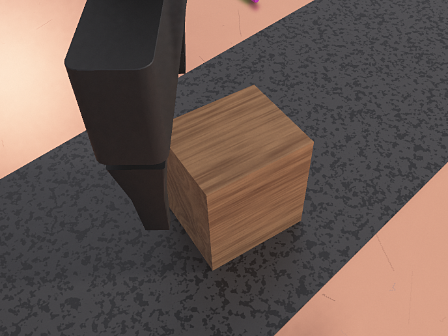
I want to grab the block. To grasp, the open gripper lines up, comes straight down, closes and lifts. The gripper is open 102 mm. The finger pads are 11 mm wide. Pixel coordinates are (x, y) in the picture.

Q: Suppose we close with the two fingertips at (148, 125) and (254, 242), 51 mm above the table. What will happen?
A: It's held firmly, and lifts cleanly.
